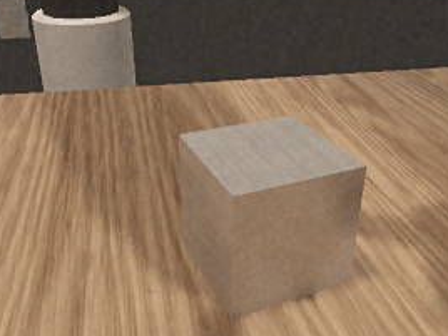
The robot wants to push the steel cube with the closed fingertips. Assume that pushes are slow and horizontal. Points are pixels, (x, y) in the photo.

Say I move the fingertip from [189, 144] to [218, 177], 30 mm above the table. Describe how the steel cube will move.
It slides, and turns counterclockwise by about 20° (seen from above).
